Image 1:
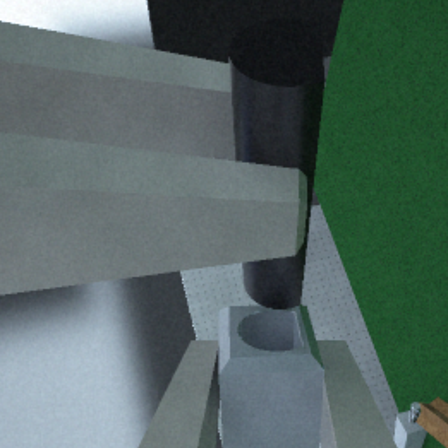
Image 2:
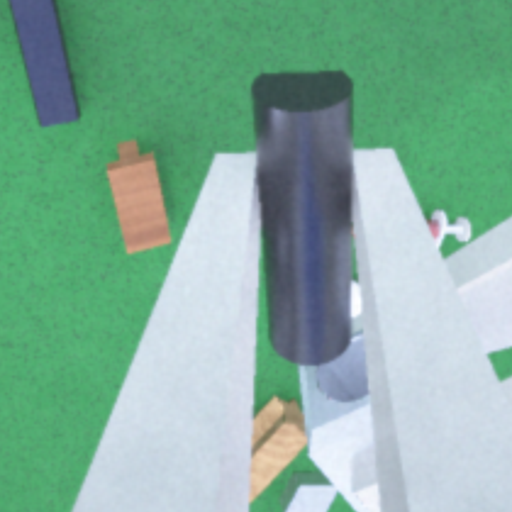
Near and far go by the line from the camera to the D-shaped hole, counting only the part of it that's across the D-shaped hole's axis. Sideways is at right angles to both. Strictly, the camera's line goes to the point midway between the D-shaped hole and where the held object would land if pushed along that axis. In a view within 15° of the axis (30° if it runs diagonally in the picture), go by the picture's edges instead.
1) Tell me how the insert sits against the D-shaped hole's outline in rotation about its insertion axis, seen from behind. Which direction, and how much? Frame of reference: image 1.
Clockwise, 5.4 degrees
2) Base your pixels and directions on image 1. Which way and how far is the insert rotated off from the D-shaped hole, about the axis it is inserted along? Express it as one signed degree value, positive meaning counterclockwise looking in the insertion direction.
-5.4°
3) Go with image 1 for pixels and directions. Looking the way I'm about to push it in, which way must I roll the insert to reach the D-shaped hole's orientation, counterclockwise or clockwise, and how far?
Counterclockwise, 5.4°.
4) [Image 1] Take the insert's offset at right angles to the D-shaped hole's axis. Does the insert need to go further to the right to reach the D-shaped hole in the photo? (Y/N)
N
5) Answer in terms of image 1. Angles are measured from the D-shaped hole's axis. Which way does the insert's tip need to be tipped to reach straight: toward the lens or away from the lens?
Toward the lens, by 26.8°.
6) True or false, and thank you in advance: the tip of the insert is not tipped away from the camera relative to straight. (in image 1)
False
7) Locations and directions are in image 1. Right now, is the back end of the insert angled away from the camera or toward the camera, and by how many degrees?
Toward the camera, 26.8 degrees
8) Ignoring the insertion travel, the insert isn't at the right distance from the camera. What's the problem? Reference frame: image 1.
It's too far from the camera.
